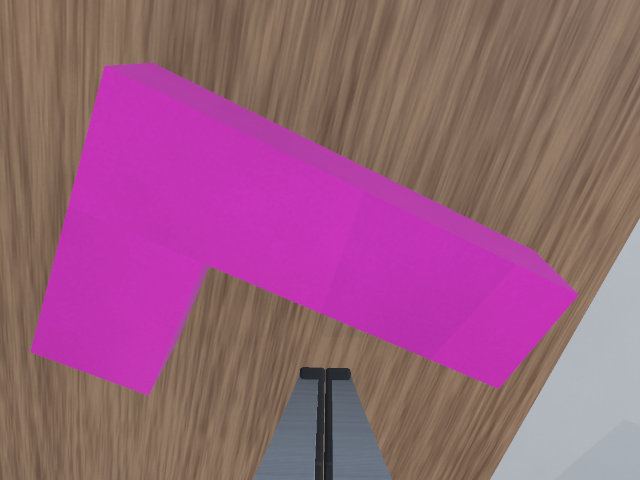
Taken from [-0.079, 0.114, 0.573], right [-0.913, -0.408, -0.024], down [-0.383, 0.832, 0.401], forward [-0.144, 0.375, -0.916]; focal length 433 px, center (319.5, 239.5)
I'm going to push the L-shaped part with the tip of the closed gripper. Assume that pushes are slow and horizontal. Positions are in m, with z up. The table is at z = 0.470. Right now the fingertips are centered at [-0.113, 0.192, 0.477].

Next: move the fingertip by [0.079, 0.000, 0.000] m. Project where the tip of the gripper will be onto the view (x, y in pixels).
[46, 274]

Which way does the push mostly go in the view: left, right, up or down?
left

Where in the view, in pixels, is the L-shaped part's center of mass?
[272, 247]

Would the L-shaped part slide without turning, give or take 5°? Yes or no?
No

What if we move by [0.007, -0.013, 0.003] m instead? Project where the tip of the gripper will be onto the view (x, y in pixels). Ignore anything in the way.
[320, 342]

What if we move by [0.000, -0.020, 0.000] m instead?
[356, 322]
